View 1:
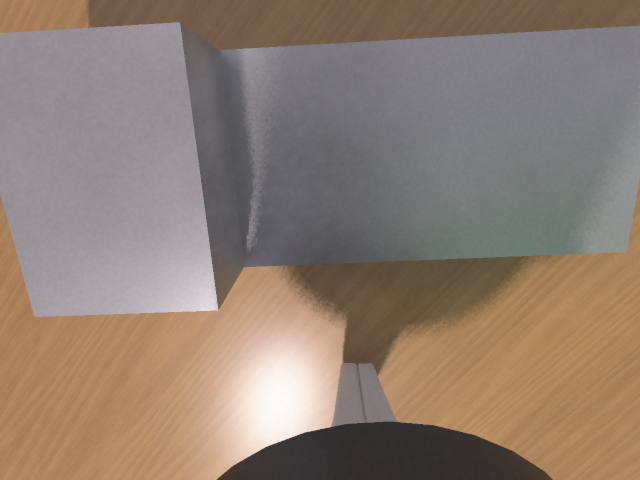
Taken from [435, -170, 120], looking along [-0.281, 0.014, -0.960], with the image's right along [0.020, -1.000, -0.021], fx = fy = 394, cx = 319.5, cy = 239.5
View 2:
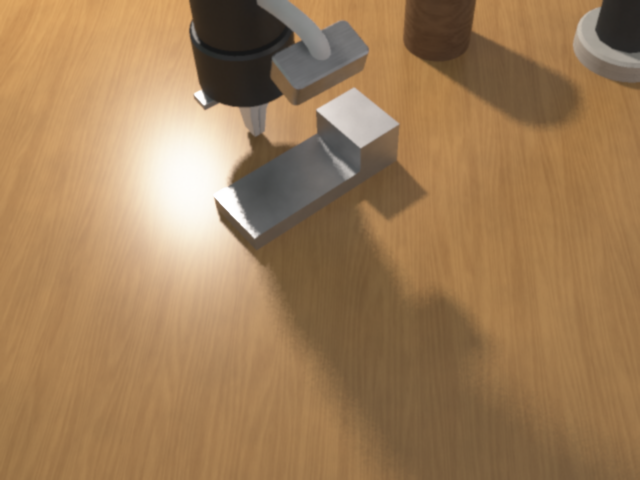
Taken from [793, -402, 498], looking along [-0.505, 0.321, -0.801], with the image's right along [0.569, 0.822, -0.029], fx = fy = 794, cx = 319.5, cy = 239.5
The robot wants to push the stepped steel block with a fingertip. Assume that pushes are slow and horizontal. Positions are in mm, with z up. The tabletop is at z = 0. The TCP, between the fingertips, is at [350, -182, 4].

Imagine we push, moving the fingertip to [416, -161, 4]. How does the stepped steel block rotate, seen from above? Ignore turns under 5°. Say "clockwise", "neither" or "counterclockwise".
neither
